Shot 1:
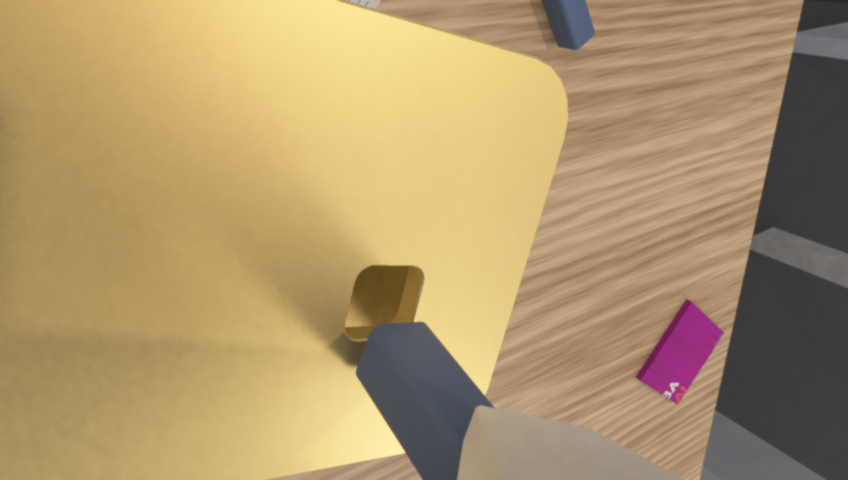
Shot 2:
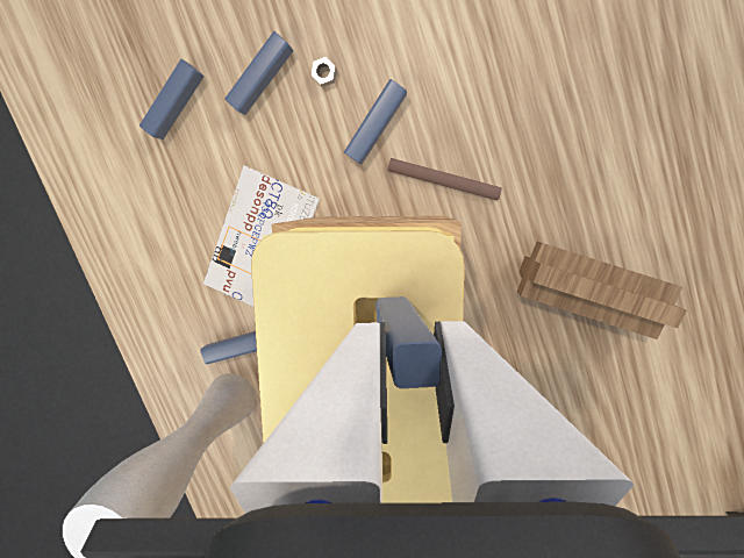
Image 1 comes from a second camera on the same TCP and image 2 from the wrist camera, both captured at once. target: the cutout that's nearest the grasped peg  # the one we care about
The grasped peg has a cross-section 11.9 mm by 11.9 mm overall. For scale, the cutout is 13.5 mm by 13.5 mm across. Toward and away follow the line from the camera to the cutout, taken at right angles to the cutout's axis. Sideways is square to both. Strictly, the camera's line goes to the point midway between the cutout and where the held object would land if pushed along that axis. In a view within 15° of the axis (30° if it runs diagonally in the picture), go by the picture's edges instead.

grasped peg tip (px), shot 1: [390, 348]
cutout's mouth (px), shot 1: [385, 303]
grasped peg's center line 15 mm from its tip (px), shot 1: [435, 409]
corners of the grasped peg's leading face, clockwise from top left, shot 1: [371, 323], [429, 319], [408, 371], [351, 378]
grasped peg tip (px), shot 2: [392, 312]
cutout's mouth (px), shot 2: [372, 316]
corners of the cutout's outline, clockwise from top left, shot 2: [353, 297], [390, 298], [390, 333], [354, 333]
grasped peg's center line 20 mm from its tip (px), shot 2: [400, 329]
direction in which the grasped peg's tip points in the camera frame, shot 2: [-0.08, -0.17, 0.98]
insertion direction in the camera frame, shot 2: [0.11, -0.18, 0.98]
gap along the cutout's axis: 0.0021 m
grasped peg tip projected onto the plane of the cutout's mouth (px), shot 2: [393, 311]
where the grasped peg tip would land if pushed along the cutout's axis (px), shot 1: [384, 343]
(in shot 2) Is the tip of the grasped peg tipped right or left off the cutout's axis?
left
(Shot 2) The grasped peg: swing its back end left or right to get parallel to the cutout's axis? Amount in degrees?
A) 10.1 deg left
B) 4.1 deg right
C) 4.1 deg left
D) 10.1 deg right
A
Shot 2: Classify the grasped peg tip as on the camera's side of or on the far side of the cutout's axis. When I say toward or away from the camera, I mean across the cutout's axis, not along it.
camera's side
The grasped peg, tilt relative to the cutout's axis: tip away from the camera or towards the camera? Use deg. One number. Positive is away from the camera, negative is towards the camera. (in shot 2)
3.5
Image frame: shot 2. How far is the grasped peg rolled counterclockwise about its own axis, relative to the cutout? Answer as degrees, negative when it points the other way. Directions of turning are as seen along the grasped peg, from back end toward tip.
0.8
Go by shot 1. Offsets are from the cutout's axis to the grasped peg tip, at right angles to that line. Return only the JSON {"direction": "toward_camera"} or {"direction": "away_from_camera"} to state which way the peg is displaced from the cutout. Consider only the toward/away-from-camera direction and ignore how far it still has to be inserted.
{"direction": "away_from_camera"}
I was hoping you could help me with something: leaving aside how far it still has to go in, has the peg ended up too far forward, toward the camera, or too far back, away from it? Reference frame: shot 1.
back
